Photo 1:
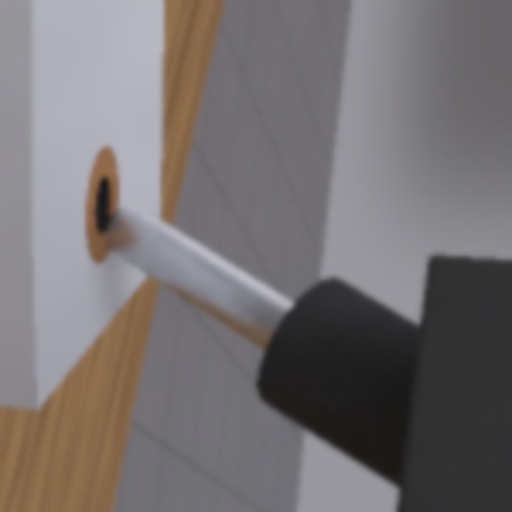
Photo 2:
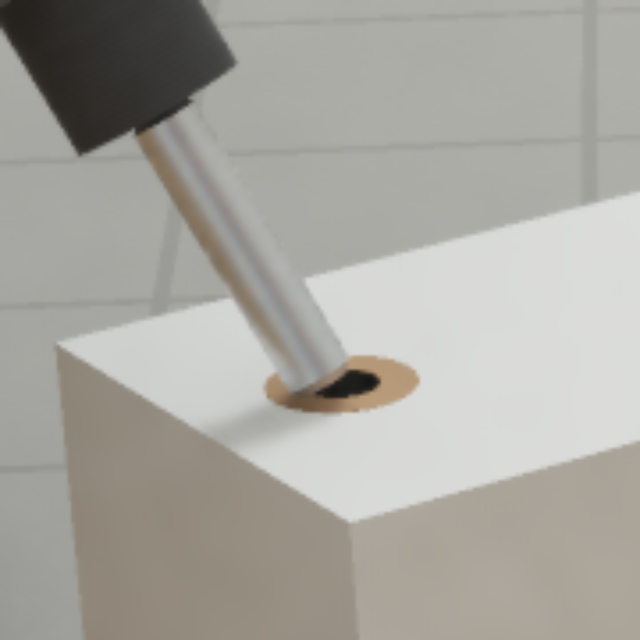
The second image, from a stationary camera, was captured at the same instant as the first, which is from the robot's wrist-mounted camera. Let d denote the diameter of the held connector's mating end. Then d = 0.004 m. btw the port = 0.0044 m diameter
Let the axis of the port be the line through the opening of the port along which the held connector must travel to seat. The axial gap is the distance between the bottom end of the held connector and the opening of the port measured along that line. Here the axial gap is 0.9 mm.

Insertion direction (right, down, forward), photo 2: [0.01, 0.90, 0.44]
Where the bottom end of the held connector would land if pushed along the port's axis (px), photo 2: [326, 397]
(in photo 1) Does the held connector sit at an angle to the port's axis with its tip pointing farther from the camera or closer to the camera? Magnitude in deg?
Farther, 20 degrees
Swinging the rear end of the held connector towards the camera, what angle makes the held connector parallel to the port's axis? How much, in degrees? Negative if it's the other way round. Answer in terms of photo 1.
-20
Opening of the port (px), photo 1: [102, 205]
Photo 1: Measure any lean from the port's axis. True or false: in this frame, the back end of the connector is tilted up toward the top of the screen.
False
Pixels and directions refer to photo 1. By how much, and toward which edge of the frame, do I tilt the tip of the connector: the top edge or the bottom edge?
23° toward the bottom edge
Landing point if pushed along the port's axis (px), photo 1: [107, 223]
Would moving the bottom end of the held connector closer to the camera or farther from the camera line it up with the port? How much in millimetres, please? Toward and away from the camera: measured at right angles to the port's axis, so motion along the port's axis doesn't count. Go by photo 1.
Closer, 1.7 mm
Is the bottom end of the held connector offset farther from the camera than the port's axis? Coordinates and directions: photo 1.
Yes
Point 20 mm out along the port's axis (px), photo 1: [369, 227]
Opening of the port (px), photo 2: [341, 384]
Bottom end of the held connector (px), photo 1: [118, 224]
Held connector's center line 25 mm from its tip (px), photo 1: [384, 391]
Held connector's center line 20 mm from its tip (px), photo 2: [139, 78]
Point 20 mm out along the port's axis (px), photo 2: [316, 50]
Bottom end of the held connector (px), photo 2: [324, 384]
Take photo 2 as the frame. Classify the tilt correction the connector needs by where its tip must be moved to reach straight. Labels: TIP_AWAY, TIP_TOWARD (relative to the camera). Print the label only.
TIP_AWAY
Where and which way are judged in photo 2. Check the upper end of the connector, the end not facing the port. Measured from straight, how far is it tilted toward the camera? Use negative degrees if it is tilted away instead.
-15°
